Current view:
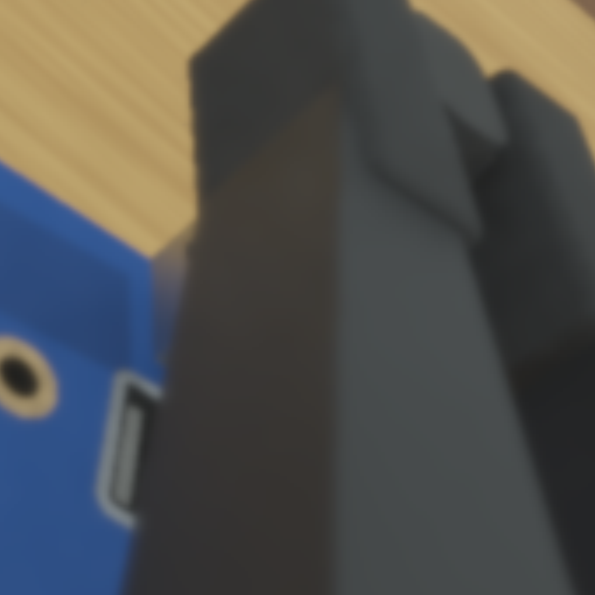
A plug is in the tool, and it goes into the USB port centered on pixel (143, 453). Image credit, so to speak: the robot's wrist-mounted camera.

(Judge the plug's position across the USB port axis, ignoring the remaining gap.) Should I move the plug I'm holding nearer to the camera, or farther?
I should move it nearer.
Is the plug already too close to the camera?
No
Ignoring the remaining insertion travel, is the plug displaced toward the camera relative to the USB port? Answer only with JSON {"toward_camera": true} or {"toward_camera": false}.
{"toward_camera": false}
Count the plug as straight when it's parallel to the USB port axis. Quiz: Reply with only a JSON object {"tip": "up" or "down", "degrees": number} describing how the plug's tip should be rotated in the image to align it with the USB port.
{"tip": "down", "degrees": 2}
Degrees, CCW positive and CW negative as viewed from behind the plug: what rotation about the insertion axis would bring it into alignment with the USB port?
-8°
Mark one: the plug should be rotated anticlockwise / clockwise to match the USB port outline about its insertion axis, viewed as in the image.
clockwise
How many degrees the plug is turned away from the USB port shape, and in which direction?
8° counterclockwise
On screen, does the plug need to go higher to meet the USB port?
No
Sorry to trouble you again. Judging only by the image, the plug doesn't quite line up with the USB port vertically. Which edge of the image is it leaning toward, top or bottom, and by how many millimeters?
Top, 6.4 mm
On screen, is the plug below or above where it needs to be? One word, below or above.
above
